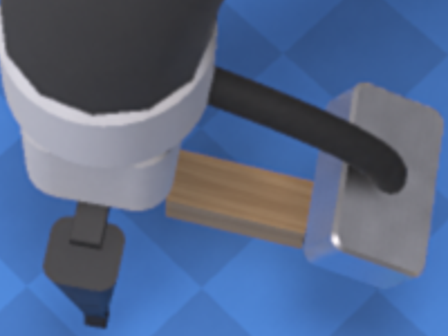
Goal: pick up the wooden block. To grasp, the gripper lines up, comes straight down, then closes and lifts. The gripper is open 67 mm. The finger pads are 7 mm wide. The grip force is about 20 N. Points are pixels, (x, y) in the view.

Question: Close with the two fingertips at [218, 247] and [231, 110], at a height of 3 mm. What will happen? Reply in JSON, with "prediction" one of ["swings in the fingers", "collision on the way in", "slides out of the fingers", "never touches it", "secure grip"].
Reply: {"prediction": "secure grip"}
